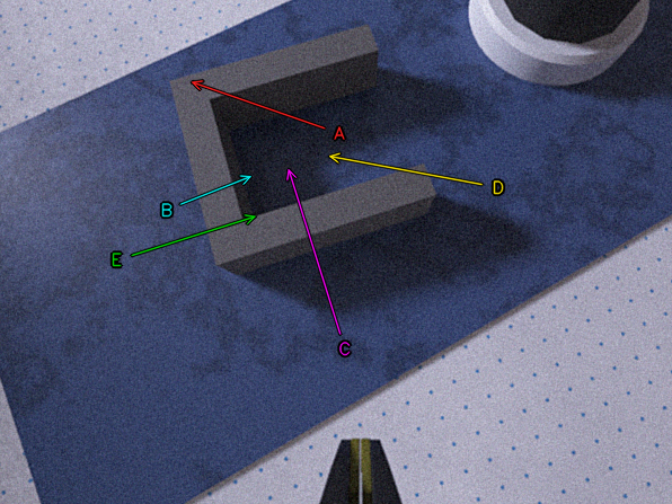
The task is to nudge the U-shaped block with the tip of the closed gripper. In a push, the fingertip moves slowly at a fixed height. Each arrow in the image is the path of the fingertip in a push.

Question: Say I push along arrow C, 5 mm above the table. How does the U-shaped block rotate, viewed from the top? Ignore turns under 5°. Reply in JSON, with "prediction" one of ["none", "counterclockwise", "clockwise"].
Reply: {"prediction": "none"}
